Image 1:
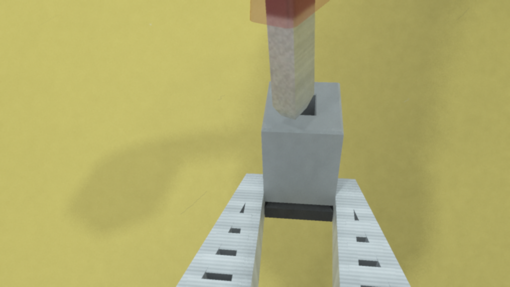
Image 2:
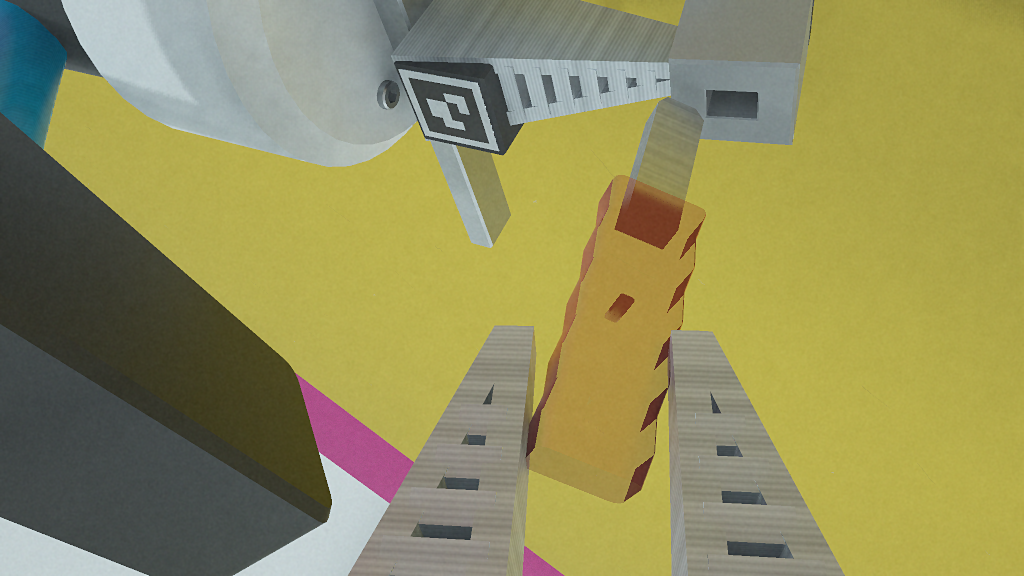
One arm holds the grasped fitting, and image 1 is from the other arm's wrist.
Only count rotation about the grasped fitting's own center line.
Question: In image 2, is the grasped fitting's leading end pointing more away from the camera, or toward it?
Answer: Away

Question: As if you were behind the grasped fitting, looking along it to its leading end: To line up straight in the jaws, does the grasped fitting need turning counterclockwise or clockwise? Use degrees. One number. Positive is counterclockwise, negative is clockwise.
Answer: 20.2
